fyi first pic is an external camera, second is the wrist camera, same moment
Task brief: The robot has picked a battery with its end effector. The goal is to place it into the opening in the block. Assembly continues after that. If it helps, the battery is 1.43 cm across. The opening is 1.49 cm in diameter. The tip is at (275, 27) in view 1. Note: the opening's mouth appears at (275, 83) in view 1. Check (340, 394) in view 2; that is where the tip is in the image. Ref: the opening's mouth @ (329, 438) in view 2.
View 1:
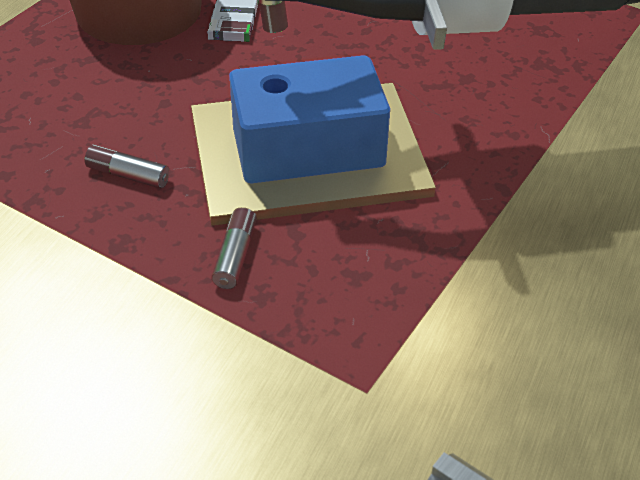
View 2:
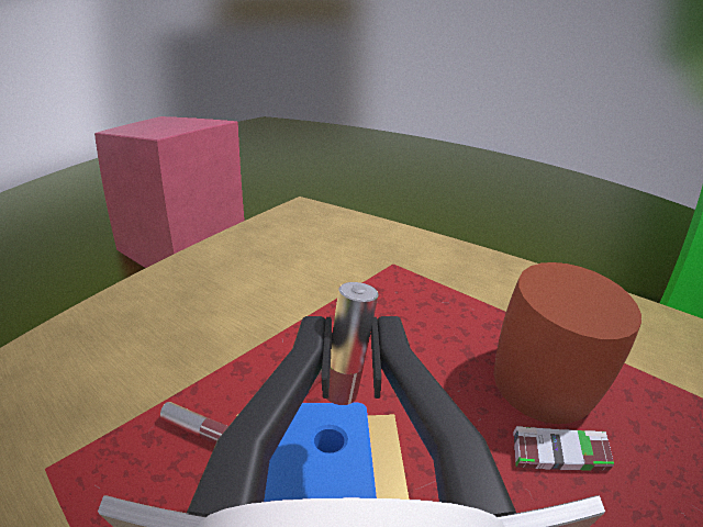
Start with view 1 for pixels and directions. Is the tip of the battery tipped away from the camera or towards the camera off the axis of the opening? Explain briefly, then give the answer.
If it were straight, the battery would be seen about 56° from end-on
It's seen about 62° from end-on
Its tail end leans 62 - 56 = 6° away from the camera, so its tip points towards the camera
So: Towards
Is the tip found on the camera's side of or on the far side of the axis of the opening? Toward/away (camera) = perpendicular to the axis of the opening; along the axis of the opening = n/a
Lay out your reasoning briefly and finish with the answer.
View 1: tip at (275, 27), opening at (275, 83)
View 2: tip at (340, 394), opening at (329, 438)
Let g be the gap along the axis, d the offset away from view 1's camera, and s the offset to the right in view 1
s ≈ 1.0 mm
In view 1 it looks 31.4 mm out along the axis: 0.8 g + 0.6 d = 31.4
In view 2 it looks 4.9 mm across the axis (right is positive): 0.99 d - 0.14 s = 4.9
Solving: g = 35.4 mm, d = 5.1 mm
So: Far side
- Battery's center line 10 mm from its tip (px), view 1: (273, 10)
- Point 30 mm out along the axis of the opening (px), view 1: (274, 40)
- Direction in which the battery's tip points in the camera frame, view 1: [0.10, 0.76, 0.64]
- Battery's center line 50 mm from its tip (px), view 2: (358, 290)
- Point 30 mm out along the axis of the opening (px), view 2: (328, 399)
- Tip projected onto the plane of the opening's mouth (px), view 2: (339, 441)
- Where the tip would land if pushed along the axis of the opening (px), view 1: (276, 78)
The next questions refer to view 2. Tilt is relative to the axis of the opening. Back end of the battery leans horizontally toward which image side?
Right
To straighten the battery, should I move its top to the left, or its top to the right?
Top to the left
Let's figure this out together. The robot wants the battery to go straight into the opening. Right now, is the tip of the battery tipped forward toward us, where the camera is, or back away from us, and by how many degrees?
Forward toward us, 6 degrees.
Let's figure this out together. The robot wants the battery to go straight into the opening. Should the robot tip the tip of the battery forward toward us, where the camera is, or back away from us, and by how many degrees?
Back away from us, 6 degrees.
